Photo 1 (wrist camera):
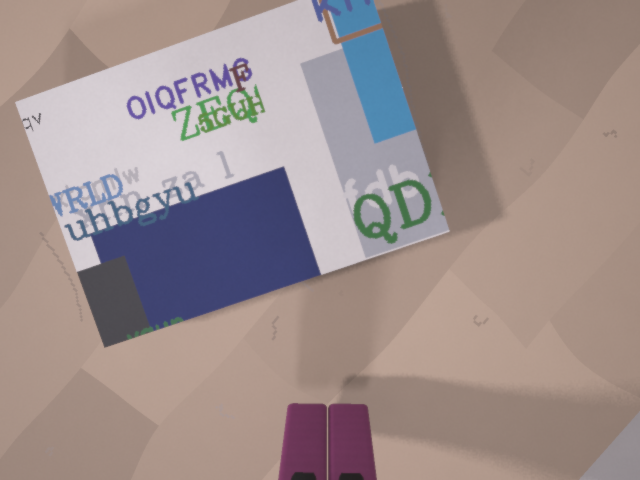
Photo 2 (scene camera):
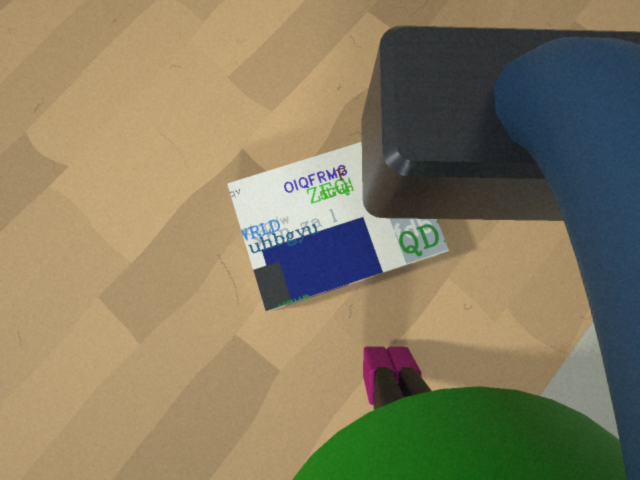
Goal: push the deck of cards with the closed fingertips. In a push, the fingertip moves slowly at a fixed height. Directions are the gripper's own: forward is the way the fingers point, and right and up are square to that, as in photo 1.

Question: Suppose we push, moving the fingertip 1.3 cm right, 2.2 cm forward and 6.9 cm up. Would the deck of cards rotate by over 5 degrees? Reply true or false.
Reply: true
